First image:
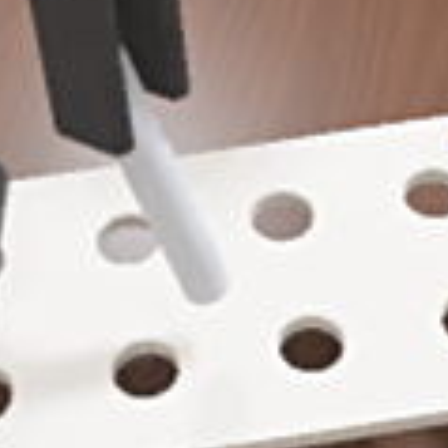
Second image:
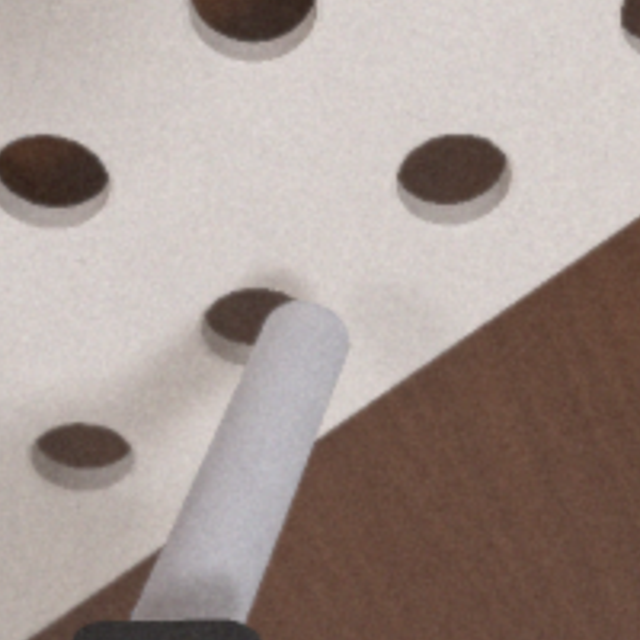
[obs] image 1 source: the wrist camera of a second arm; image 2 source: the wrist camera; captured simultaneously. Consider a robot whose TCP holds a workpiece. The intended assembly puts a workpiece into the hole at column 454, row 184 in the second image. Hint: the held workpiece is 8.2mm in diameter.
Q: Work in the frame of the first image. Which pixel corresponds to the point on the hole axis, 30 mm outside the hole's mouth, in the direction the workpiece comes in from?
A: (307, 227)
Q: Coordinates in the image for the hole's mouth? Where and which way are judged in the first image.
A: (310, 342)
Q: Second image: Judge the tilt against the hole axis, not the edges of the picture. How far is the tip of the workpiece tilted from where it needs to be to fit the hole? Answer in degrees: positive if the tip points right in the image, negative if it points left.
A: +19°
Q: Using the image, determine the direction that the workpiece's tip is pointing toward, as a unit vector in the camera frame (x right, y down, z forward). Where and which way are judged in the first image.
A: [0.34, 0.77, 0.55]
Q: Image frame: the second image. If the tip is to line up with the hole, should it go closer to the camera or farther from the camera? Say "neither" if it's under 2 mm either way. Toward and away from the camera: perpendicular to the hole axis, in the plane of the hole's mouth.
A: closer
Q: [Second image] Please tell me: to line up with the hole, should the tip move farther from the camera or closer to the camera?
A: closer
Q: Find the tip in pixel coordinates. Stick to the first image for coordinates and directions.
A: (208, 289)
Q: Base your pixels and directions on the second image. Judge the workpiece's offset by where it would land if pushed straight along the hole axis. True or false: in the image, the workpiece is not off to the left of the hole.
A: False
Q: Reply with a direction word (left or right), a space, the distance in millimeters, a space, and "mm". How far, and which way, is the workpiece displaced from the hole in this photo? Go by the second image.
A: left 15 mm
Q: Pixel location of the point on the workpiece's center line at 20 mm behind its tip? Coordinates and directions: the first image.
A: (164, 198)
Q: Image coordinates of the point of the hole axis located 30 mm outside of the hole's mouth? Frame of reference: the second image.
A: (494, 409)
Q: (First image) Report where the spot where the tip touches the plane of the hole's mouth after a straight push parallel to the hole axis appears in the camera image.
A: (213, 333)
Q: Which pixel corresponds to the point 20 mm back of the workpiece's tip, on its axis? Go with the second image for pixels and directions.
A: (241, 494)
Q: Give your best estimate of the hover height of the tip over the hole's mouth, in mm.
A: 12
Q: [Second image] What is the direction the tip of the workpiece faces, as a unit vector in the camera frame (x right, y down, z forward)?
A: [0.23, -0.63, 0.74]
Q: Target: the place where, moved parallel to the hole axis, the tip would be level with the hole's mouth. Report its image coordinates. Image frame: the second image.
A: (306, 245)
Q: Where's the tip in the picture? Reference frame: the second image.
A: (310, 329)
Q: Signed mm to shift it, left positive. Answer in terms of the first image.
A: -16 mm
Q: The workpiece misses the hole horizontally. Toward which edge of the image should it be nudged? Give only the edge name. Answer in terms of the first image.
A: right
